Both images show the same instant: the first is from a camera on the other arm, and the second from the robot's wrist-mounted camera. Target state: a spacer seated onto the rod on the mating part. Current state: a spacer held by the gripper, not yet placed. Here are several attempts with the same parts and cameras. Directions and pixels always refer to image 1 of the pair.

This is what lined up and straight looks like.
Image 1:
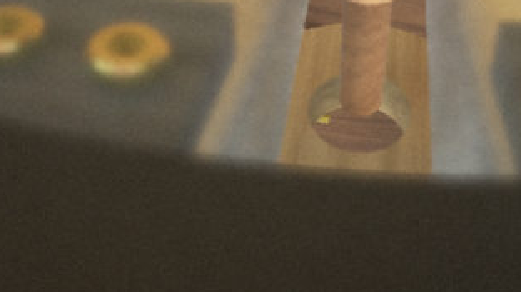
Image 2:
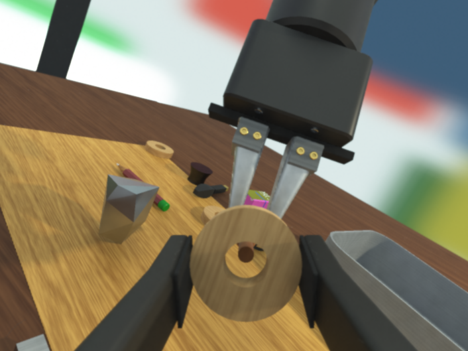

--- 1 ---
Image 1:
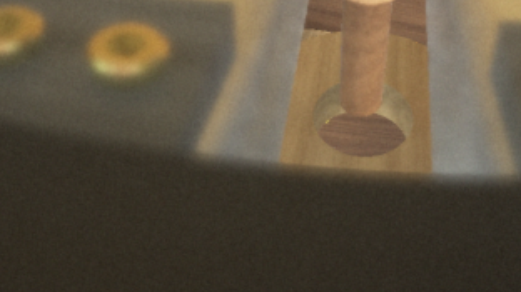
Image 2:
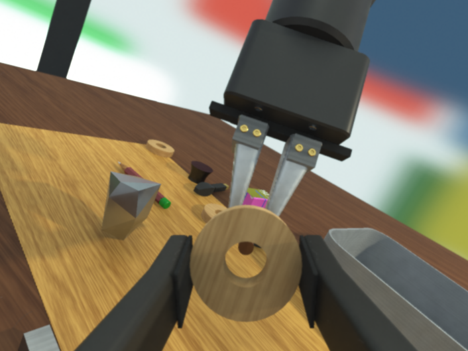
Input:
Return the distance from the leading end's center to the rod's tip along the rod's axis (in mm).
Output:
7.3
